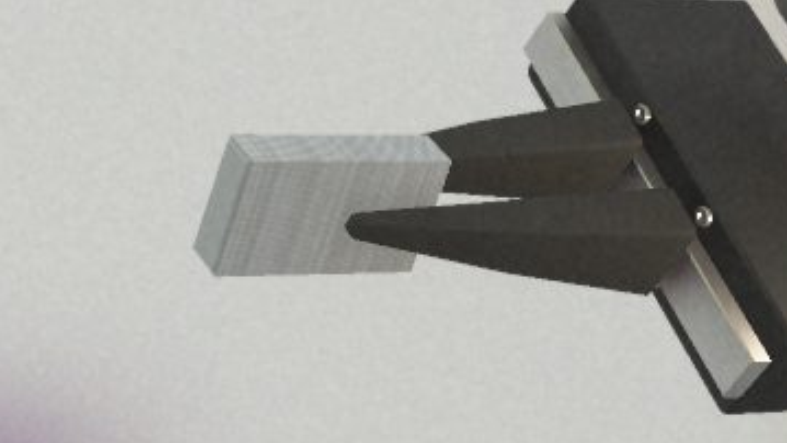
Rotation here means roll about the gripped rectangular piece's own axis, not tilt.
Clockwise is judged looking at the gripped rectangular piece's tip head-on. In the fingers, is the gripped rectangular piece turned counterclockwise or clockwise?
counterclockwise
